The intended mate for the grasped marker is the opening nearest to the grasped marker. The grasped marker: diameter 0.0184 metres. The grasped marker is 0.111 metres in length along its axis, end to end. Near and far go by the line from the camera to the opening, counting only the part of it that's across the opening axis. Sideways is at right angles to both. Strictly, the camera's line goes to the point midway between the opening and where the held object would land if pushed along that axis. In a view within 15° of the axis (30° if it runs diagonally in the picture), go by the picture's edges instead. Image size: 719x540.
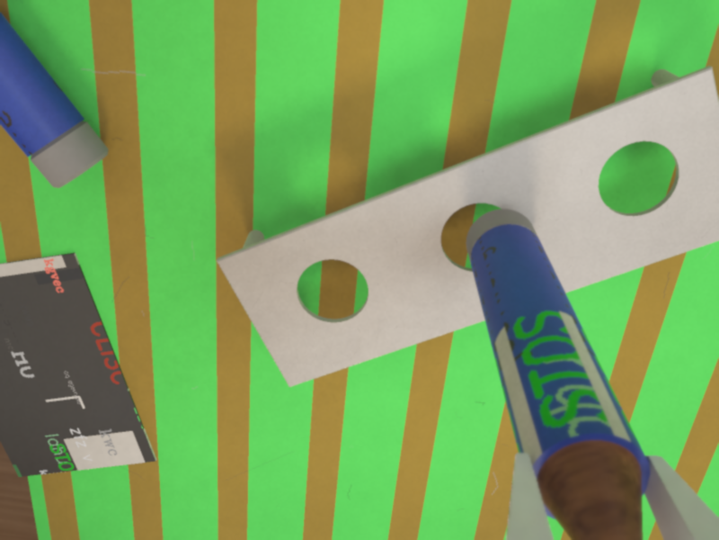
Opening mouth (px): (478, 238)
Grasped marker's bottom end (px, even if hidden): (500, 239)
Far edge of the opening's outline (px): (489, 269)
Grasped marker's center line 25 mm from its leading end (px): (516, 283)
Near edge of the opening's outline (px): (467, 205)
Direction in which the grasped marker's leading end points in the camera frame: [0.03, -0.45, 0.89]
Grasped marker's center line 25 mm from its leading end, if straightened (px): (516, 283)
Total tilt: 0 deg
